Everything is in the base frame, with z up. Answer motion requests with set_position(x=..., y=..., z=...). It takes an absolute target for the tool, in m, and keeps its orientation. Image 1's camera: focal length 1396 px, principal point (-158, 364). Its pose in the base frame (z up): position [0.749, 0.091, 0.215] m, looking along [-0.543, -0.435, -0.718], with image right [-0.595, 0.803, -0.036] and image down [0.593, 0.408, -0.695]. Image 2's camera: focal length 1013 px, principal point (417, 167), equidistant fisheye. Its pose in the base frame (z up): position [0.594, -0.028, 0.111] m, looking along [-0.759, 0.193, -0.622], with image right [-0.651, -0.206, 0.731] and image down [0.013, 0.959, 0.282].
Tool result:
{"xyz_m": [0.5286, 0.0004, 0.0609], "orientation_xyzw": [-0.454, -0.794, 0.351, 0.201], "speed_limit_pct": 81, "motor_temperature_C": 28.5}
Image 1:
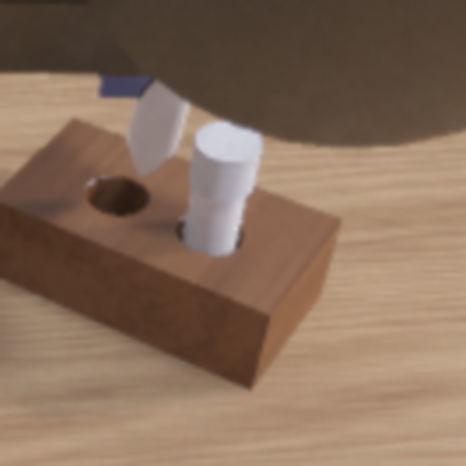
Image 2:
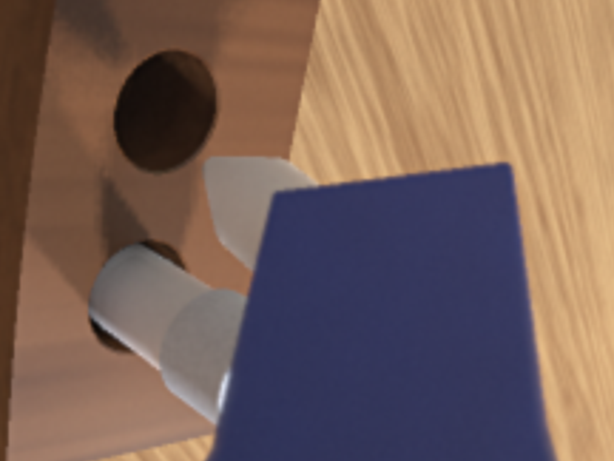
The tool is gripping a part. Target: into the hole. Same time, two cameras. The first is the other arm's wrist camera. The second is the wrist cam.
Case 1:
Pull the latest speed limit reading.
81%

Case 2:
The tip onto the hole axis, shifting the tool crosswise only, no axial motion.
set_position(x=0.5305, y=-0.0039, z=0.0609)
